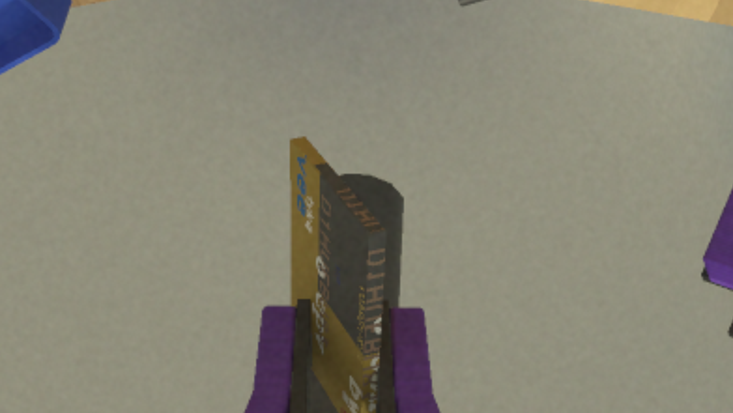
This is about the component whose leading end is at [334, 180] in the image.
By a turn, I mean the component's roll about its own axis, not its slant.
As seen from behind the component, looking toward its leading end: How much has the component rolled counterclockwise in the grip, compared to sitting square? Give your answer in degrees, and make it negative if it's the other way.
-24
